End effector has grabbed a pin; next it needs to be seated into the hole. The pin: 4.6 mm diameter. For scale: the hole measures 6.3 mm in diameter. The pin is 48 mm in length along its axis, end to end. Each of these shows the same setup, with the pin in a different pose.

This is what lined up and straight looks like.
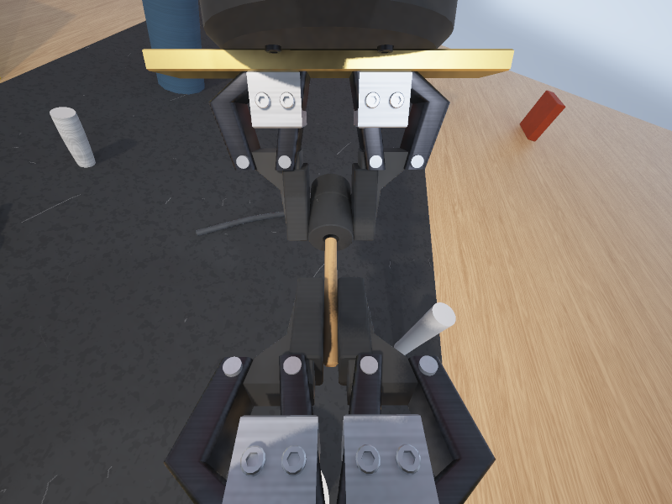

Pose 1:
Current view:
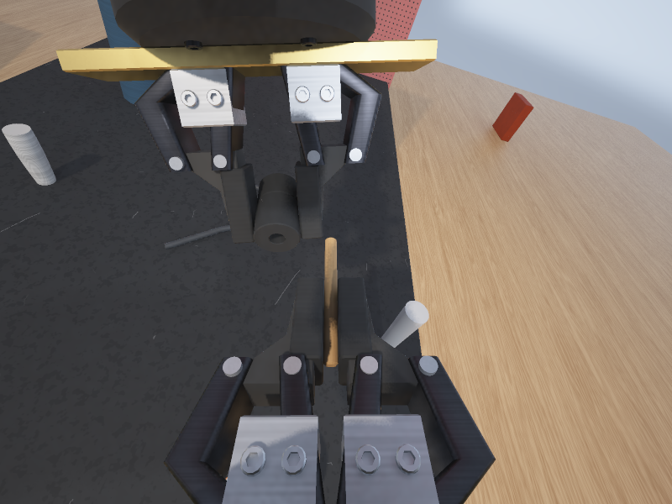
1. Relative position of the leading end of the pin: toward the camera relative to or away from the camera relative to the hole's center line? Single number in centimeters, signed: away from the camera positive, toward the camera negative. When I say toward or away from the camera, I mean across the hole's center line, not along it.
0.08
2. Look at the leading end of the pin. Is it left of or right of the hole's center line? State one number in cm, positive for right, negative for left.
2.12
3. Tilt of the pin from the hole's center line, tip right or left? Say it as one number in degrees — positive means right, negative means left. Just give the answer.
4

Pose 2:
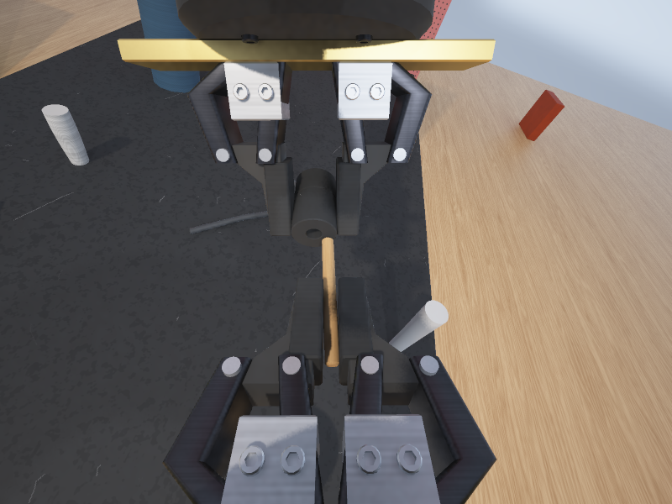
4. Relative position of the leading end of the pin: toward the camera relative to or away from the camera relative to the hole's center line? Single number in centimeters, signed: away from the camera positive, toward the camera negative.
0.20
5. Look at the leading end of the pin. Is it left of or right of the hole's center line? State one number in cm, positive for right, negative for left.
0.55
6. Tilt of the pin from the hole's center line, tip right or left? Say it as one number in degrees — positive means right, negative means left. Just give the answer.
-2

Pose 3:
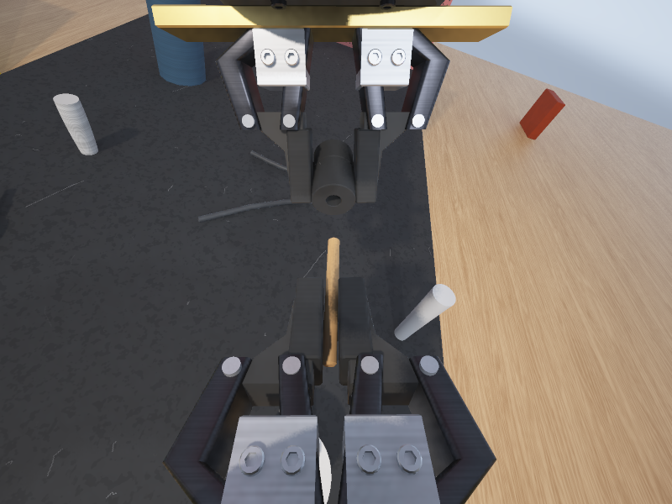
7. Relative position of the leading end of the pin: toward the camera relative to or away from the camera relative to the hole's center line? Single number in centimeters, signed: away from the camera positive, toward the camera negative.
0.71
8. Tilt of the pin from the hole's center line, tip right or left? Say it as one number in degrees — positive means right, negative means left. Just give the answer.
2
